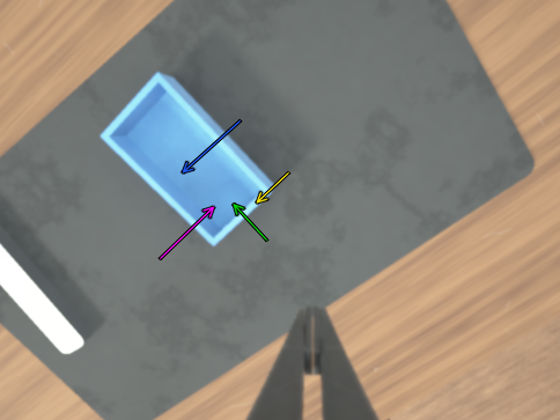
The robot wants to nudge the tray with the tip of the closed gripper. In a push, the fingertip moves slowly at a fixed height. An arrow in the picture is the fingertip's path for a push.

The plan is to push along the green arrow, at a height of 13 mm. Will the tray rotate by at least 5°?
No.
